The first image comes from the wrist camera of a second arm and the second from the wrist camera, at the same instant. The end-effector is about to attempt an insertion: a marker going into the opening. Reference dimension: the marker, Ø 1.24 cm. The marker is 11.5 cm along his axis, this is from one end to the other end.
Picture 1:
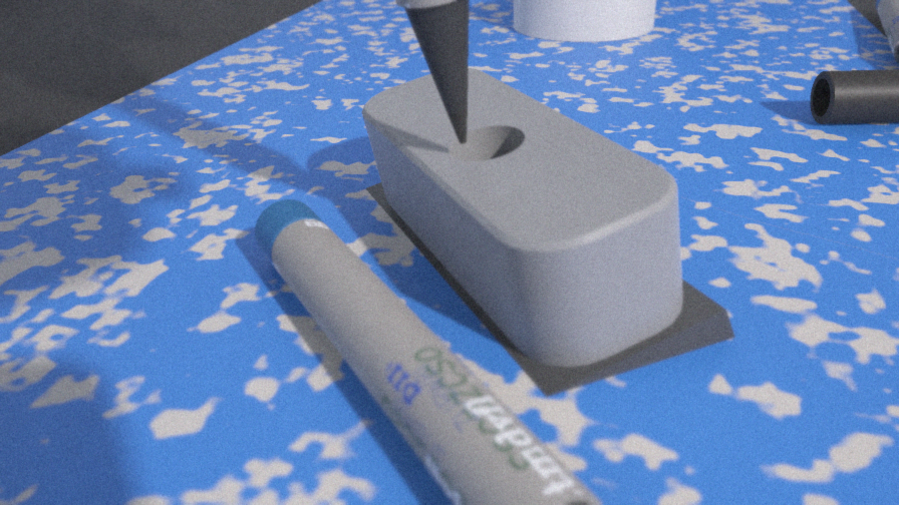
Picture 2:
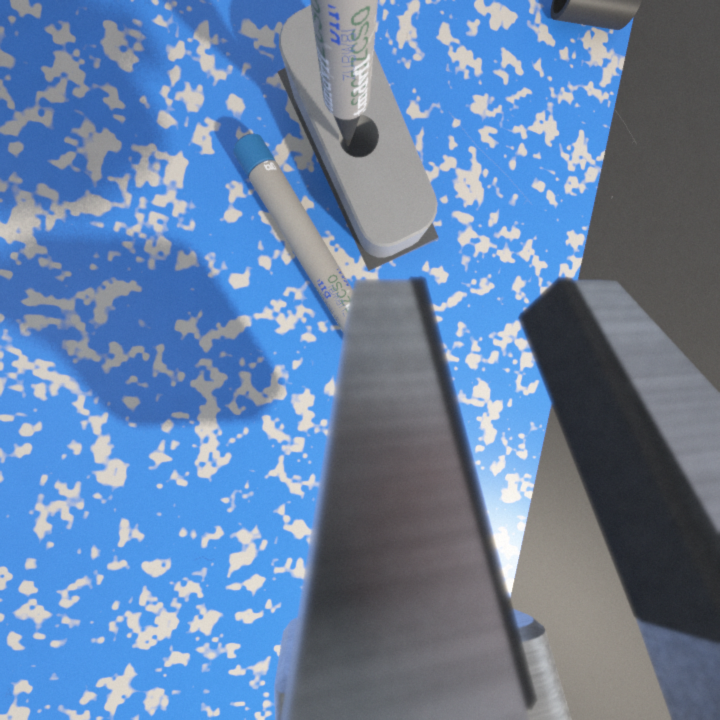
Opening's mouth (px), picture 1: [486, 142]
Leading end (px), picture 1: [463, 142]
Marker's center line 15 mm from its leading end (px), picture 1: [447, 59]
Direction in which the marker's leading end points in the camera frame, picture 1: [0.18, 0.82, 0.54]
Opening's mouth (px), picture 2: [358, 136]
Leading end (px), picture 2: [347, 143]
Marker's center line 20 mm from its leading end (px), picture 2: [346, 106]
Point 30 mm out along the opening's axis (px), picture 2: [358, 72]
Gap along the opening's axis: 3 mm
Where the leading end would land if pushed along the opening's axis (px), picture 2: [348, 147]
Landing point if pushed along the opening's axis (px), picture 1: [465, 155]
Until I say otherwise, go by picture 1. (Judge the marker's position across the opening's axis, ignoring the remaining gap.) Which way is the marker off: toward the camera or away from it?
Toward the camera, 3 mm.
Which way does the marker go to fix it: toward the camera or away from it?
Away from the camera, 3 mm.
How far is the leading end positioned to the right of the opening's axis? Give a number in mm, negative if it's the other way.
-4
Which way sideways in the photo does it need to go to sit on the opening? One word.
right
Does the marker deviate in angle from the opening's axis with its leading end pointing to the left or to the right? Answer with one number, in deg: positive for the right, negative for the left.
-1
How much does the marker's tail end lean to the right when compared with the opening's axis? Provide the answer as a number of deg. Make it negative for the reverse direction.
+1
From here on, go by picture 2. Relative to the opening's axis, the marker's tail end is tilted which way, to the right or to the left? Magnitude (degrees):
1 deg right
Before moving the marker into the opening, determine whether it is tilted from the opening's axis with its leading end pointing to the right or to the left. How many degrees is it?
1 deg left
